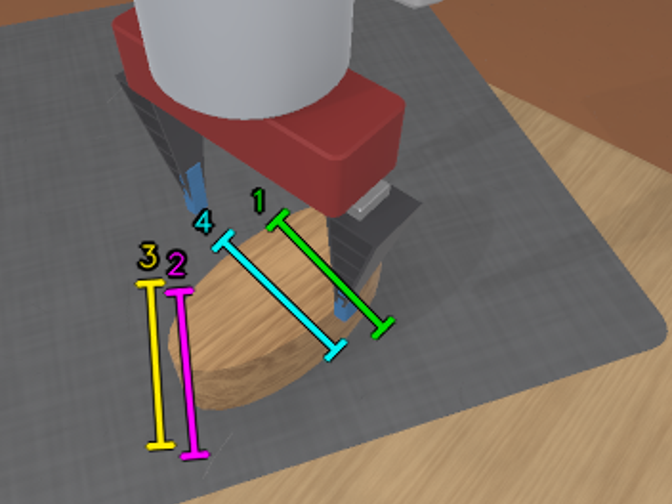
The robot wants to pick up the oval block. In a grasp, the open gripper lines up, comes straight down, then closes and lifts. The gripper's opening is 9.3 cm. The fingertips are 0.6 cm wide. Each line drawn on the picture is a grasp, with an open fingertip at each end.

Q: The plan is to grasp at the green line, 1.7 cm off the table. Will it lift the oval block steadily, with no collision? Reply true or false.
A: true
